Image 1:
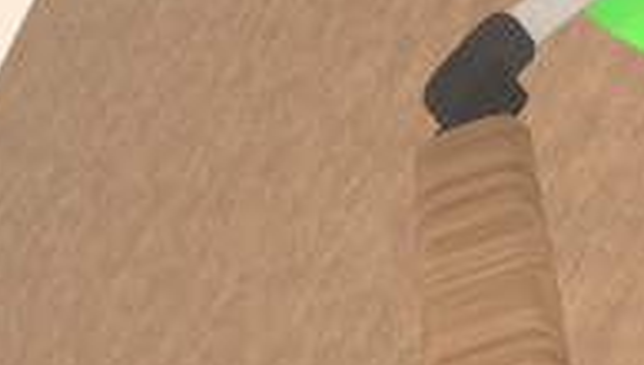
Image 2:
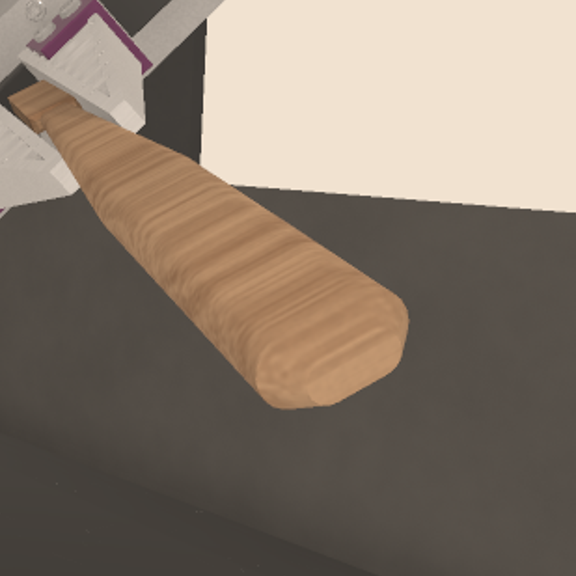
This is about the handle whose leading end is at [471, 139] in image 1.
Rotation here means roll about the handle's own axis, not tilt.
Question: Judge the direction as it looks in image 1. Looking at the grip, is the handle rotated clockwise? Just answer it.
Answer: No
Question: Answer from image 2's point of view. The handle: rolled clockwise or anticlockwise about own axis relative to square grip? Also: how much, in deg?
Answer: 17° clockwise
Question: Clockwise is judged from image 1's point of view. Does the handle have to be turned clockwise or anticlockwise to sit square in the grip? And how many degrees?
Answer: 17° clockwise
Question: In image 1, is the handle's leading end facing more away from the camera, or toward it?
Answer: Away
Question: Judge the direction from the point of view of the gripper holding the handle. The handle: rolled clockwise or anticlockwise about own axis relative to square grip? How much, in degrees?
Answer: 17° anticlockwise
